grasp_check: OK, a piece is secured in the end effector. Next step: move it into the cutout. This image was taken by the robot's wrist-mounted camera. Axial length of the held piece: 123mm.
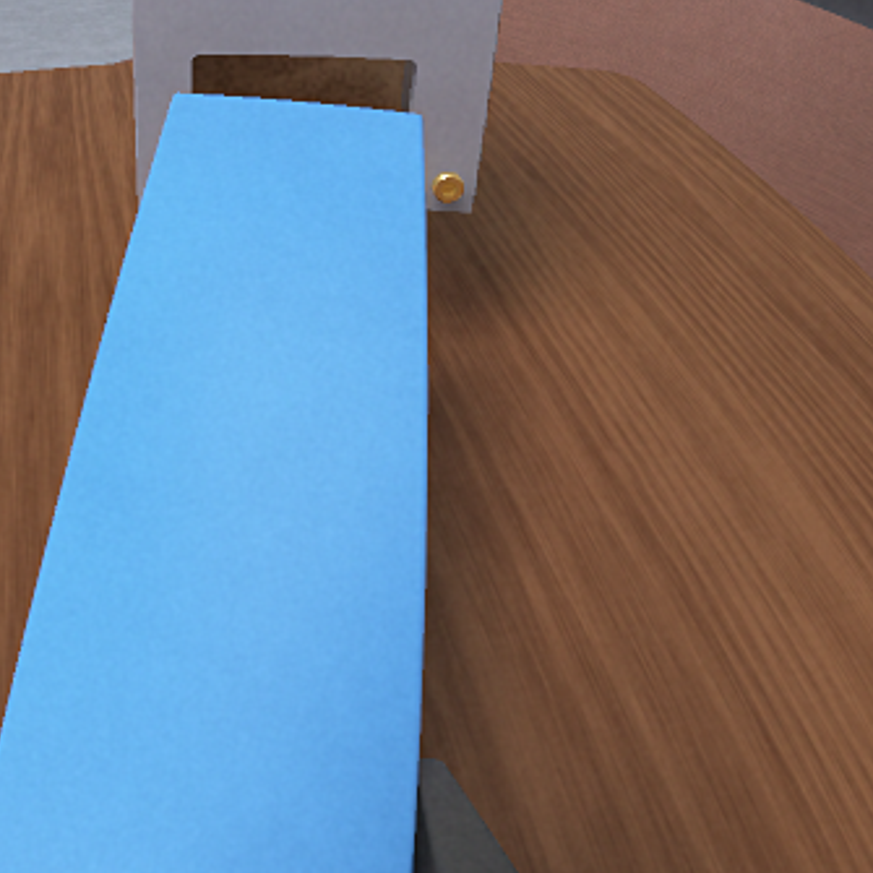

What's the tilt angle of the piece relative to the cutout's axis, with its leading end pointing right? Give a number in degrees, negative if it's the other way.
+12.5

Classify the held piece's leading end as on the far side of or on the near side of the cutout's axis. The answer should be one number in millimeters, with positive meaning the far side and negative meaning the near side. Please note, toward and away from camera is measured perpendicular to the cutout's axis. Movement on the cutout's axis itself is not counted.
-2.1

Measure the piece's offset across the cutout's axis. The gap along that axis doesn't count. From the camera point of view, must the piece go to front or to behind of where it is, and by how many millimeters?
To behind, 2.1 mm

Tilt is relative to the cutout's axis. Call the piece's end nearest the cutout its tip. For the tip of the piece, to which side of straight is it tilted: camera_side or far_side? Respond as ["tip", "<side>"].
["tip", "camera_side"]

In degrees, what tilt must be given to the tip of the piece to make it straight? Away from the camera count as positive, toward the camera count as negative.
+9.1°

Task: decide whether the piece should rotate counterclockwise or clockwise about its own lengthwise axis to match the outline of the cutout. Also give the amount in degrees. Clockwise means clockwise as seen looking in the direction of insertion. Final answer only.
0.0 degrees

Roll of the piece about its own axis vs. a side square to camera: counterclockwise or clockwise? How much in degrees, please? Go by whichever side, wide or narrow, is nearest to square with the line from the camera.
3.2 degrees counterclockwise

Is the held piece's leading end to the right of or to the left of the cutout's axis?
Left

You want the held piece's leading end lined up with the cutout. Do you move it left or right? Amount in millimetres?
3.2 mm right

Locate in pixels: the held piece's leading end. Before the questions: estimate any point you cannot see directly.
[295, 143]

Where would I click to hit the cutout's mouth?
[303, 100]

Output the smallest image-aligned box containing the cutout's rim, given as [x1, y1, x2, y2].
[191, 54, 417, 146]

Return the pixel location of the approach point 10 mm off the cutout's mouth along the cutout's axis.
[310, 121]

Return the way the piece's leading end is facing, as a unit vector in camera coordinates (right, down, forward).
[0.13, -0.85, 0.51]

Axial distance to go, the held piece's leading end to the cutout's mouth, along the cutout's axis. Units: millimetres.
22.1 mm

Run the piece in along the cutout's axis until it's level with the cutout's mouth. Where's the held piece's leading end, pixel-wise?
[281, 94]

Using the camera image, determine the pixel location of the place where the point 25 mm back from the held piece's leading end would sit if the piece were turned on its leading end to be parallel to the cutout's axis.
[314, 217]

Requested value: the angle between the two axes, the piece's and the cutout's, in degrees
15.4
